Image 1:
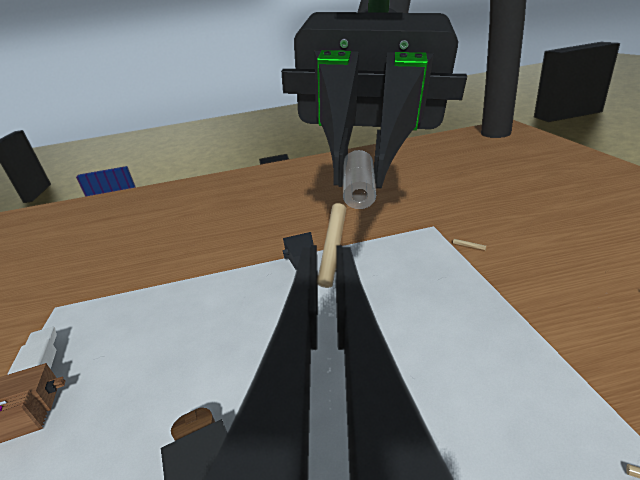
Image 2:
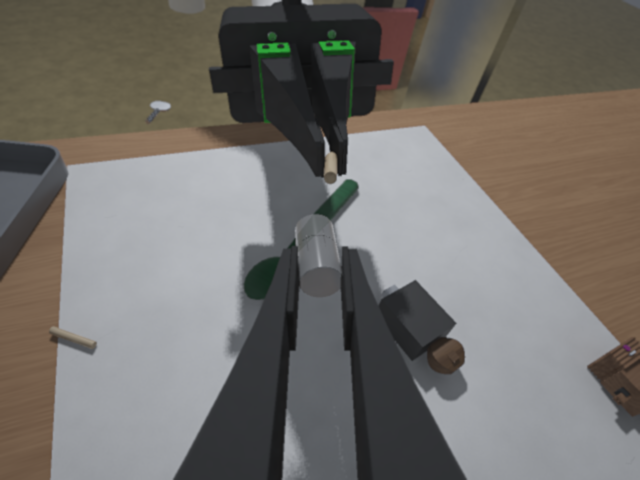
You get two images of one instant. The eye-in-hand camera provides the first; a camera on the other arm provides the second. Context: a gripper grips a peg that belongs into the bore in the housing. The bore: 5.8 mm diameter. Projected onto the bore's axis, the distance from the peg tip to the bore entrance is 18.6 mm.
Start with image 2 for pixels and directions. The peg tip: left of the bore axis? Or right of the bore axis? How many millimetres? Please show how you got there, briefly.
Leading end at (330, 178), bore at (314, 229)
Gap along the axis ≈ 18.6 mm
Pushed straight in, it lands at (337, 208)
Its miss has a component of 26.7 px right
Scale that way ≈ 3.12 px/mm
Offset = 26.7 / 3.12 = 8.6 mm
Answer: 8.6 mm right
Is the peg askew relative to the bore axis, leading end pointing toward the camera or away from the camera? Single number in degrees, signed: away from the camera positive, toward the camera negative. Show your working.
Leading end at (330, 178)
20 mm back along its center line: (331, 163)
If it were straight, that would be at (324, 151)
The difference has a component of 11.7 px away from the camera
At about 2.27 px/mm, that's 11.7 / 2.27 = 5.2 mm
Its back end leans asin(5.2 / 20) = 15° that way, so its leading end points toward the camera
Answer: -15
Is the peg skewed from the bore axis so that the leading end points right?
no
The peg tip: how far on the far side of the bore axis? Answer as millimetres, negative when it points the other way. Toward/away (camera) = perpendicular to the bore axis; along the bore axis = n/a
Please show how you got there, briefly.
Image 2: leading end at (330, 178), bore at (314, 229)
Image 1: leading end at (339, 208), bore at (359, 195)
Let g be the gap along the axis, d the offset away from image 2's camera, and s the offset to the right in image 2
s ≈ 8.6 mm
In image 2 it looks 17.2 mm out along the axis: 0.63 g - 0.78 d + 0.04 s = 17.2
In image 1 it looks 3.6 mm out along the axis: 0.57 g + 0.8 d - 0.19 s = 3.6
Solving: g = 18.5 mm, d = -6.7 mm
Answer: -6.7
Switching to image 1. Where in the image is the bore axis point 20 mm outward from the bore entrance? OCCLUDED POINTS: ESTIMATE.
(361, 229)
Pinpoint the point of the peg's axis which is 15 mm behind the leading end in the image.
(332, 245)
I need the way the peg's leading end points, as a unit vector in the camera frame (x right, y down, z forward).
[0.17, -0.81, 0.56]
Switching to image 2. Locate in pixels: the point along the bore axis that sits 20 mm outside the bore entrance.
(309, 195)
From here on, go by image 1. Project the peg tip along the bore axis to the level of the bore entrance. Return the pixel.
(340, 177)
